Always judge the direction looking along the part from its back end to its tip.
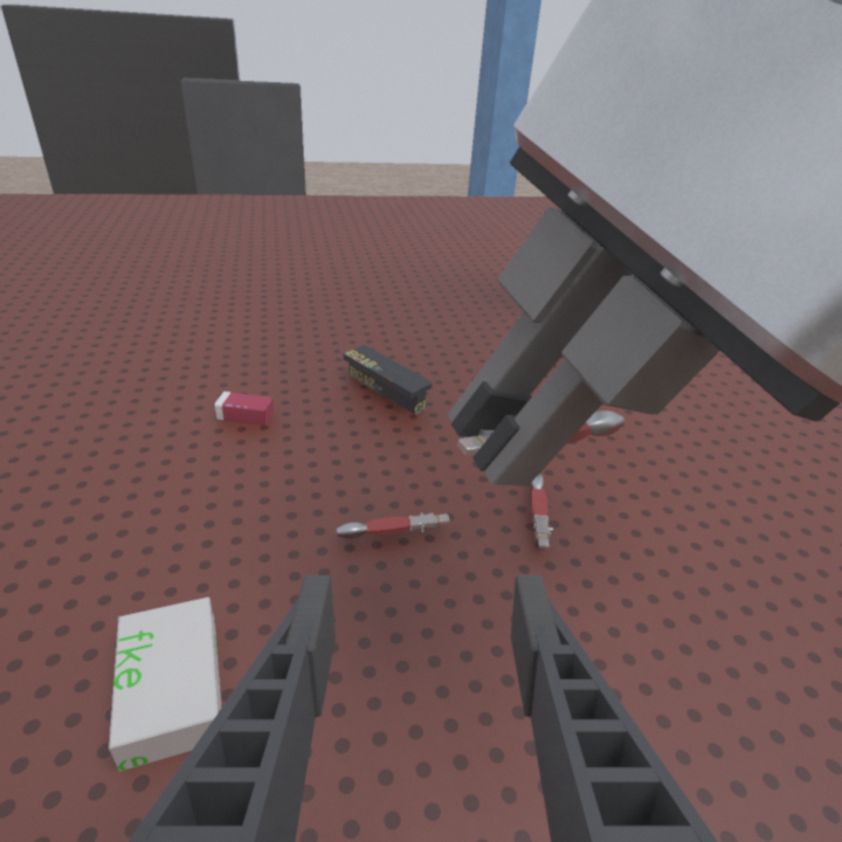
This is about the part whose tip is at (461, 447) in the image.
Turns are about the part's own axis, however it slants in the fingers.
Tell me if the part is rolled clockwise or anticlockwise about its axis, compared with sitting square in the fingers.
Clockwise

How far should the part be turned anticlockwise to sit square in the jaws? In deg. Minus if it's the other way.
12
